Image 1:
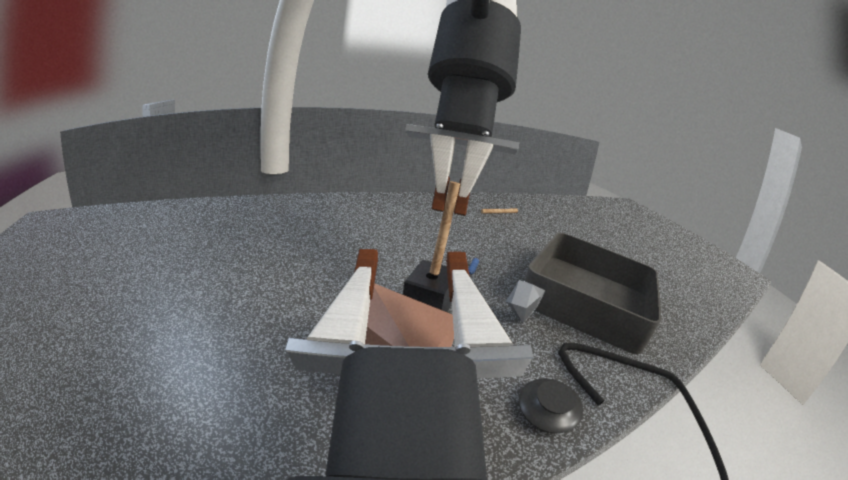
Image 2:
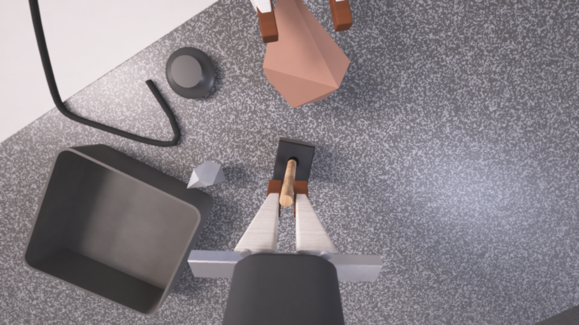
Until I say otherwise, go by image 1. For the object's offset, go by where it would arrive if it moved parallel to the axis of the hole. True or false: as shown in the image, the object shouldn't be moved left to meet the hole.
False
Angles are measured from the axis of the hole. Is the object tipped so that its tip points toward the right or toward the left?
Its tip points toward the left.
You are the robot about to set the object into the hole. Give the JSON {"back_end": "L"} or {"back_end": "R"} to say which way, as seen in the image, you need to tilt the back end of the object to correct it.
{"back_end": "L"}
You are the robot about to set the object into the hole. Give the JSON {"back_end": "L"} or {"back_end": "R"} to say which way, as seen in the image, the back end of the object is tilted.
{"back_end": "R"}
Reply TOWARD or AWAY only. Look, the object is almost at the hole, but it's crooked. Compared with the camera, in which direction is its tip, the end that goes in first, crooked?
TOWARD
